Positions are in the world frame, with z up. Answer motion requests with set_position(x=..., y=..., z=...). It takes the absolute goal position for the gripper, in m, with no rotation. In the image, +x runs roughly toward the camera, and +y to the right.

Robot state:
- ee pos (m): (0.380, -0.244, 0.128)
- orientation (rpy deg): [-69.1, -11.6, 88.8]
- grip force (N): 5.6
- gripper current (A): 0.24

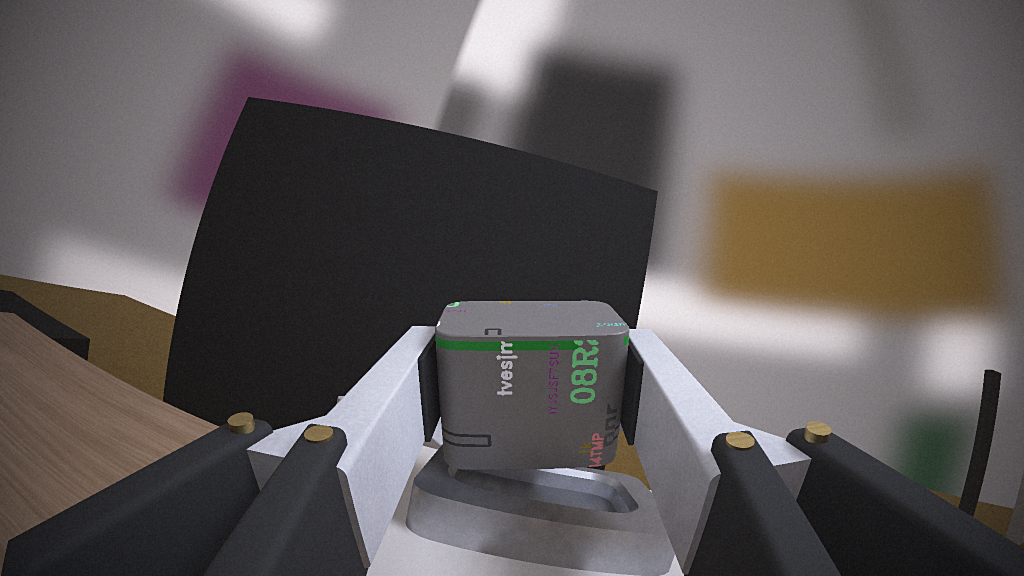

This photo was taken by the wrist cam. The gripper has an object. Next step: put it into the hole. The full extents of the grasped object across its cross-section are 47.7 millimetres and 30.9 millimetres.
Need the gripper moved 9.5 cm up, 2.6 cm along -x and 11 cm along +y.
set_position(x=0.354, y=-0.134, z=0.223)
